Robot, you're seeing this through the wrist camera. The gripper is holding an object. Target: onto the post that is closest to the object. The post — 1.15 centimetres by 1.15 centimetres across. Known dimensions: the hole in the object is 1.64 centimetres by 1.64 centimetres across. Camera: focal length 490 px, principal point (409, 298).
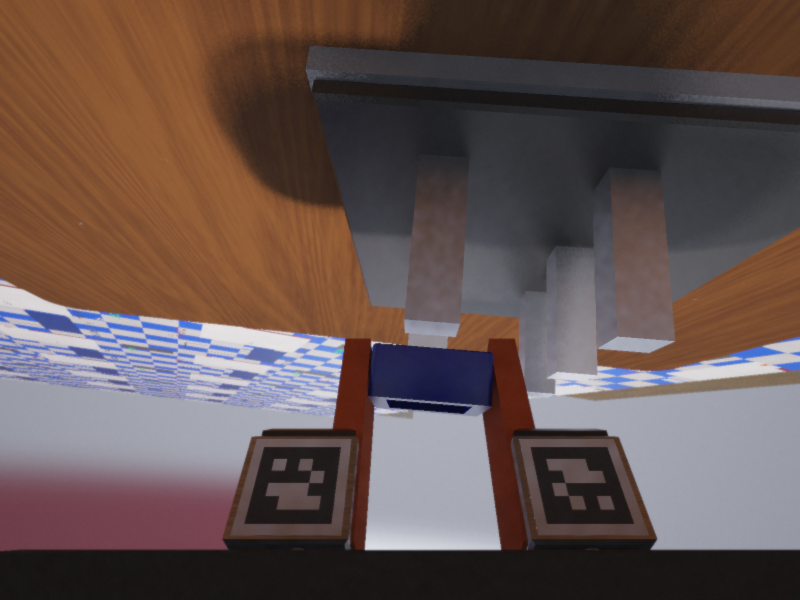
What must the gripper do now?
It's lined up and straight, so guide it straight on.
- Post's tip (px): (431, 328)
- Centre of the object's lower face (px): (431, 358)
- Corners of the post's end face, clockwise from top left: (404, 319), (460, 323), (455, 337), (404, 332)
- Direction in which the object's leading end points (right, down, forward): [0.08, -0.95, 0.31]
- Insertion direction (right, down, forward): [0.09, -0.95, 0.31]
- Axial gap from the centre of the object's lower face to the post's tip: 6.7 mm
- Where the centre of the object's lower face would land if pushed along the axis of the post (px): (433, 328)
